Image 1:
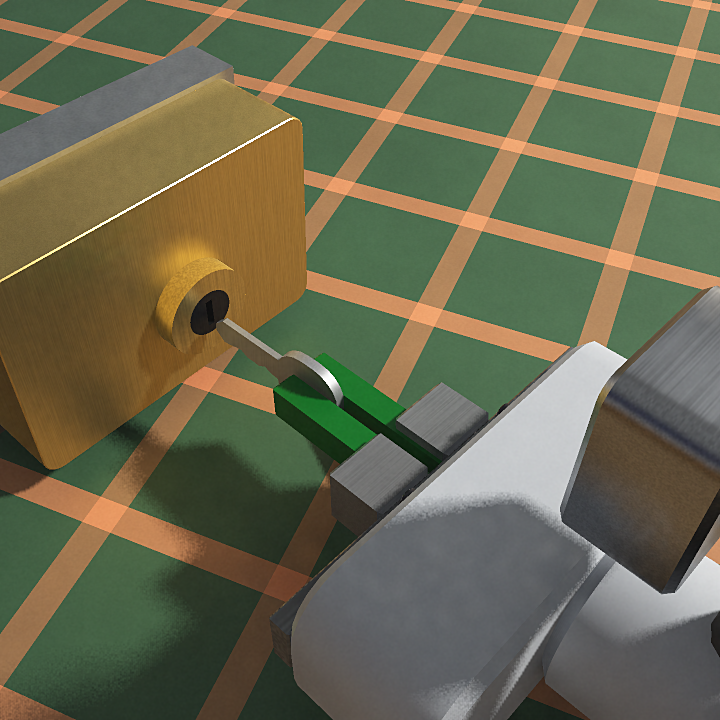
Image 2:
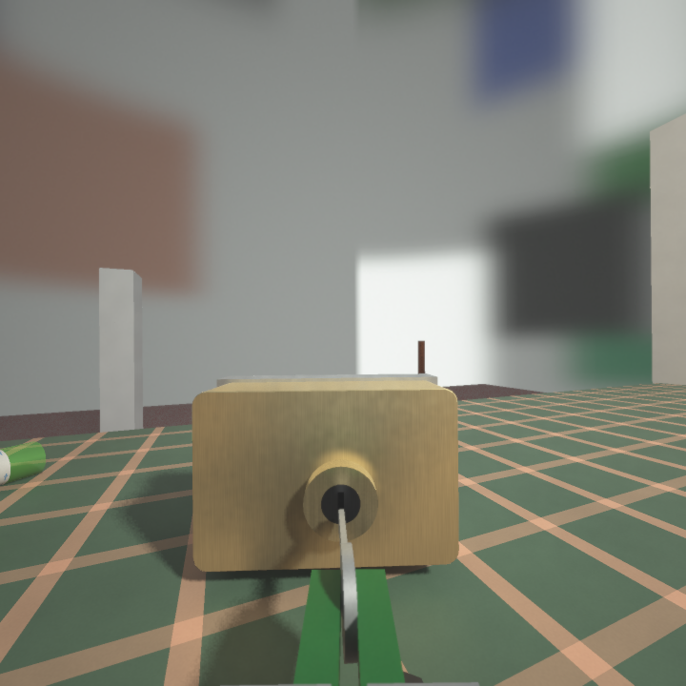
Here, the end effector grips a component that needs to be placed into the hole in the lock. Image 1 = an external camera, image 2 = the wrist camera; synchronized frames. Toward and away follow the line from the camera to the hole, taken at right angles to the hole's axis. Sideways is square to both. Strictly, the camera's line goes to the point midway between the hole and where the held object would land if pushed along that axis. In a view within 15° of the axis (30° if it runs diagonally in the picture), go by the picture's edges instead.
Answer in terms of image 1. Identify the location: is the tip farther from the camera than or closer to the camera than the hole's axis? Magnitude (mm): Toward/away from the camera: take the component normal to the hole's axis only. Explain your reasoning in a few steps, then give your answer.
Image 1: tip at (218, 324), hole at (210, 312)
Image 2: tip at (341, 516), hole at (340, 504)
Let g be the gap along the axis, d the offset away from image 1's camera, and s the offset downward in image 1
s ≈ 1.4 mm
In image 1 it looks 3.9 mm out along the axis: 0.81 g + 0.59 d = 3.9
In image 2 it looks 0.0 mm across the axis (right is positive): 0.51 d - 0.86 s = 0.0
Solving: g = 3.1 mm, d = 2.4 mm
Final answer: 2.4 mm farther
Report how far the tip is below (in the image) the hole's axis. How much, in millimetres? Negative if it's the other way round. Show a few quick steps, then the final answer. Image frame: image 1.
Tip at (218, 324), hole at (210, 312)
Gap along the axis ≈ 3.1 mm
Pushed straight in, it lands at (211, 319)
Its miss has a component of 5.1 px down in the image
Scale that way ≈ 3.55 px/mm
Offset = 5.1 / 3.55 = 1.4 mm
Final answer: 1.4
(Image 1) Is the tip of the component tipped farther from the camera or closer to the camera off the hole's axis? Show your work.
Tip at (218, 324)
20 mm back along its center line: (270, 360)
If it were straight, that would be at (268, 360)
The difference has a component of 2.0 px farther from the camera
At about 1.91 px/mm, that's 2.0 / 1.91 = 1.0 mm
Its tail end leans asin(1.0 / 20) = 3° that way, so its tip points closer to the camera
Final answer: Closer
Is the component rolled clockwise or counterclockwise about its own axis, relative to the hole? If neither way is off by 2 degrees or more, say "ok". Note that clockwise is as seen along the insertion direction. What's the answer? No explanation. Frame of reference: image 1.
ok
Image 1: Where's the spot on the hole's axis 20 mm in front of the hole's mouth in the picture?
(259, 347)
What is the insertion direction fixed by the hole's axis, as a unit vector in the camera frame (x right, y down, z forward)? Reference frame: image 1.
[-0.74, -0.50, 0.45]
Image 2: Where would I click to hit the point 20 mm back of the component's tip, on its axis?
(344, 555)
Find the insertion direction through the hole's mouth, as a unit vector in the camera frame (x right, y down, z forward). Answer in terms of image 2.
[-0.03, 0.00, 1.00]
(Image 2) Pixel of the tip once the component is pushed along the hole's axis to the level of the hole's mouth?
(340, 511)
